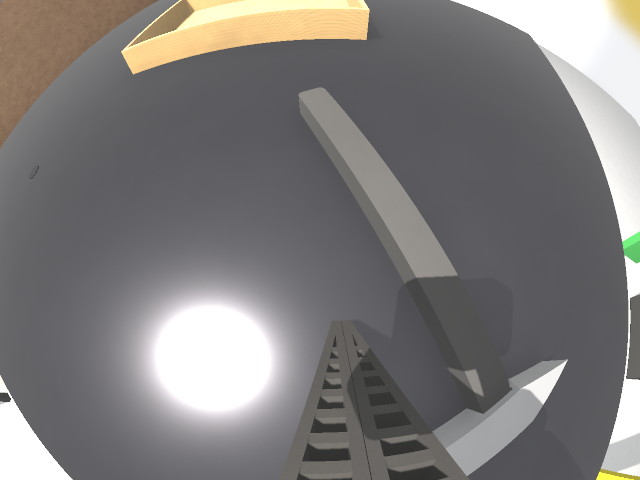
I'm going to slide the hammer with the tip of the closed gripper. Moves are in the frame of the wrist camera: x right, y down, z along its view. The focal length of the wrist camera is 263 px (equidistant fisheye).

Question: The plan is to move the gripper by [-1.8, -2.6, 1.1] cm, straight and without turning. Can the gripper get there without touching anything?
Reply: Yes
